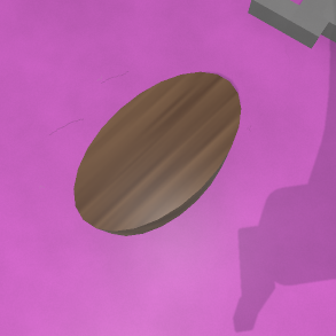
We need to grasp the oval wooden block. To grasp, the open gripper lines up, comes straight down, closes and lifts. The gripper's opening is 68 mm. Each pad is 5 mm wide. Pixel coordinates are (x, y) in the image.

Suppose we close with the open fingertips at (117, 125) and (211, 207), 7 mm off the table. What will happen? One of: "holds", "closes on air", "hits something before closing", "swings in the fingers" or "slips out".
holds
